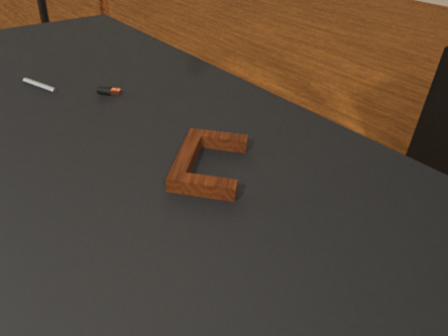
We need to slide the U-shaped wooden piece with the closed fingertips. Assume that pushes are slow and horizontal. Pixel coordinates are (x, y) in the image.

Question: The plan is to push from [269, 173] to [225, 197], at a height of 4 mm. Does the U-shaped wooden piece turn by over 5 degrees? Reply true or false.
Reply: true
